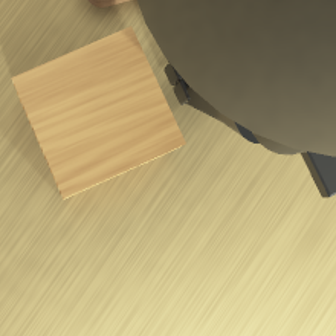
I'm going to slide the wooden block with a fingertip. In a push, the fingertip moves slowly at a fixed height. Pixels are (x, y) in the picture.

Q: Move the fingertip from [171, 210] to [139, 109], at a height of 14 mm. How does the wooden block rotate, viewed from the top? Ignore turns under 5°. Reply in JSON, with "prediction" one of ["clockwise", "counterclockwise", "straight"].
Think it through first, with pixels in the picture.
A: In the picture, it goes mostly up.
The center of mass is at [95, 118].
The push's line passes right of the center of mass.
Pushing up, right of the center of mass, turns it counterclockwise.
Answer: {"prediction": "counterclockwise"}
